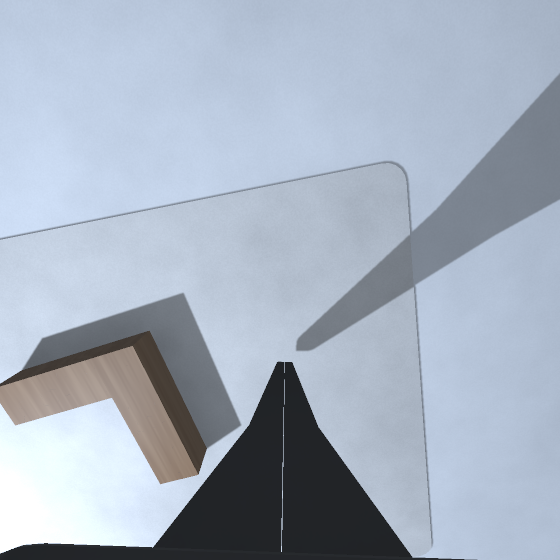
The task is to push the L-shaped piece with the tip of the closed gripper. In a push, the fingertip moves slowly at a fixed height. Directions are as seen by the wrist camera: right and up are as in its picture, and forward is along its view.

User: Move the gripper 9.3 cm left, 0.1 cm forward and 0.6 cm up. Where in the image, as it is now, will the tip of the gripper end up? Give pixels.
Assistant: (107, 353)

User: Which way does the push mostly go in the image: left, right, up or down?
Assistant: left

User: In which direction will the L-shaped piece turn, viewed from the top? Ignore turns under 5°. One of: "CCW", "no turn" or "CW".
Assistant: CCW

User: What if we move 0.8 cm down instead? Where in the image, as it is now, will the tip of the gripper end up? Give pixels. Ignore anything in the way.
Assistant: (284, 381)

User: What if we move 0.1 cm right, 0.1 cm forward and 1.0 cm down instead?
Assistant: (285, 384)

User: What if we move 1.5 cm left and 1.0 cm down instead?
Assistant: (256, 386)

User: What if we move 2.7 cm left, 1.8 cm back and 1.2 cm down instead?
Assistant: (225, 404)

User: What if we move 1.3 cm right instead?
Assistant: (309, 366)
